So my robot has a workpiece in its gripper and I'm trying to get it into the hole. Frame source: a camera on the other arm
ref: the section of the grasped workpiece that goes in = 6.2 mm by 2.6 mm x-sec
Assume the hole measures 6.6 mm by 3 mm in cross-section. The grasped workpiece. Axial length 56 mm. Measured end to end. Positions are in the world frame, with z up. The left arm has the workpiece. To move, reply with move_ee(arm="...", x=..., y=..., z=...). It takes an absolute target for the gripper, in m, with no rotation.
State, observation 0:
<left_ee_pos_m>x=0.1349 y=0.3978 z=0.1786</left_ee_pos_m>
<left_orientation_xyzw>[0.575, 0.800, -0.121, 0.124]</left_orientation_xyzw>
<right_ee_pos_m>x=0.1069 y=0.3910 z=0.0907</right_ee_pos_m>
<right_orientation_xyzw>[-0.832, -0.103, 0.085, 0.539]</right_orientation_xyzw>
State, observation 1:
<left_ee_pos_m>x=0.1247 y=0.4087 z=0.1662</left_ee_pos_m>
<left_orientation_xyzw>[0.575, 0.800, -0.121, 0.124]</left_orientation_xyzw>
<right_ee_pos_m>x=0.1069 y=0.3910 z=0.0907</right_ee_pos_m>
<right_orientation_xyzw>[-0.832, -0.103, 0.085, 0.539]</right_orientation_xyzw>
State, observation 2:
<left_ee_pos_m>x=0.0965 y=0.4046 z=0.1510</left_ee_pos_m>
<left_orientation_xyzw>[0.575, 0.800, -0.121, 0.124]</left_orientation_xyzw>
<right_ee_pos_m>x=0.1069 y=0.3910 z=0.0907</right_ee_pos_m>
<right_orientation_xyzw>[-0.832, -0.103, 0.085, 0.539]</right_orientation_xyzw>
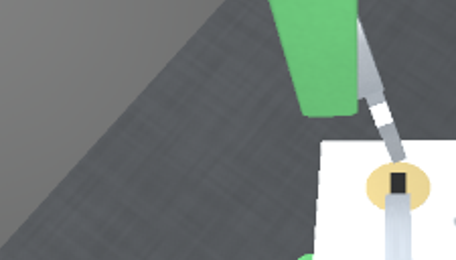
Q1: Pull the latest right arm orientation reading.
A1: [-0.832, -0.103, 0.085, 0.539]
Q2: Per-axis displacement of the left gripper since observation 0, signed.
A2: x=-0.0384 y=0.0068 z=-0.0276
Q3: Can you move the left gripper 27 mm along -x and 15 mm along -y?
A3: move_ee(arm="left", x=0.0695, y=0.3896, z=0.1510)
